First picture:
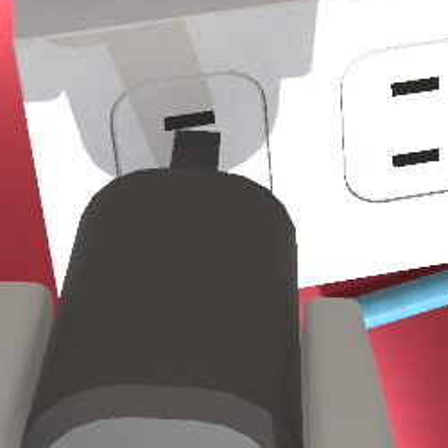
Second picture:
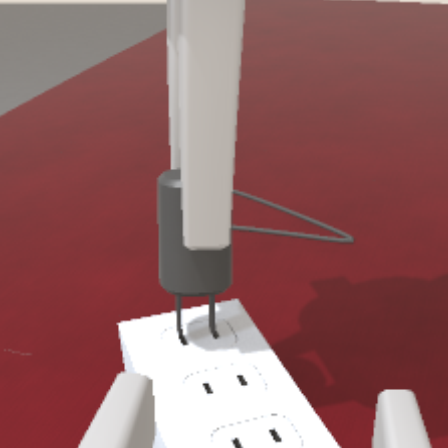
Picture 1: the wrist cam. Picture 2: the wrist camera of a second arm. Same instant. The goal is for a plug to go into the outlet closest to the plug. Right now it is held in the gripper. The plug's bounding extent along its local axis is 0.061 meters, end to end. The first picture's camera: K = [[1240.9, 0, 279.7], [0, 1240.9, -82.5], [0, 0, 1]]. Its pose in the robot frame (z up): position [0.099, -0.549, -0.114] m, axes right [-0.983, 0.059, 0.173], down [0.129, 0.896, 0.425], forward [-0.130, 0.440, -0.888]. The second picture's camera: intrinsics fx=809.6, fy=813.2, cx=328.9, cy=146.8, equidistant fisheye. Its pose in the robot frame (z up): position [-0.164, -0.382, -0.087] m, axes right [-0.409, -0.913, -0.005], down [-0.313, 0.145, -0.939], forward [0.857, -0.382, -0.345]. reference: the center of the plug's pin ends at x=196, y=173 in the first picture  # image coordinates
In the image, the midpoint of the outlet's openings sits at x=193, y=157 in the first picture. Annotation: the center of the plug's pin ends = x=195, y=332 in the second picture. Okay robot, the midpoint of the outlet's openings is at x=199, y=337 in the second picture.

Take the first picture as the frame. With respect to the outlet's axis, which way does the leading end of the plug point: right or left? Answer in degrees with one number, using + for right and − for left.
9
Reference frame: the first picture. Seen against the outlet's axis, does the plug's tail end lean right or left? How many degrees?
left, 9 degrees
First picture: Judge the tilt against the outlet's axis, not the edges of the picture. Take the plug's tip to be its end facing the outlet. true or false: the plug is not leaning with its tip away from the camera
false
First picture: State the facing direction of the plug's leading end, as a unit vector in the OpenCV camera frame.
[0.00, -0.34, 0.94]
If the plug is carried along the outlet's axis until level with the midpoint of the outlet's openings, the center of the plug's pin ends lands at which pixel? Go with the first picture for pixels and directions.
x=194, y=163
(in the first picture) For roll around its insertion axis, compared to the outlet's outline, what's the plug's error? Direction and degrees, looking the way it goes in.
Clockwise 8°
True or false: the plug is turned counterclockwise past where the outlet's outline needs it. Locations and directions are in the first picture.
False
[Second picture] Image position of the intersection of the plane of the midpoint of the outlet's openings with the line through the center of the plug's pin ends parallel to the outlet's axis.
x=196, y=337
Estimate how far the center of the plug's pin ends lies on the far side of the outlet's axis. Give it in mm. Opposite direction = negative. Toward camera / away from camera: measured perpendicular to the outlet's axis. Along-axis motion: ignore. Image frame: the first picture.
1
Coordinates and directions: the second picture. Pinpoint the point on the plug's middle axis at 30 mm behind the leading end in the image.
x=194, y=257
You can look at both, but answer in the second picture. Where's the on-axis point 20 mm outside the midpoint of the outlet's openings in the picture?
x=194, y=292
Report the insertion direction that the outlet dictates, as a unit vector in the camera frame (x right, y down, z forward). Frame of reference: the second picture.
[0.01, 0.94, 0.35]
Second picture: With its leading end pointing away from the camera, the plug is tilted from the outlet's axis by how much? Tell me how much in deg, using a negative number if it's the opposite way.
-11
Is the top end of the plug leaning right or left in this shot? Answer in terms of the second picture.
Right.
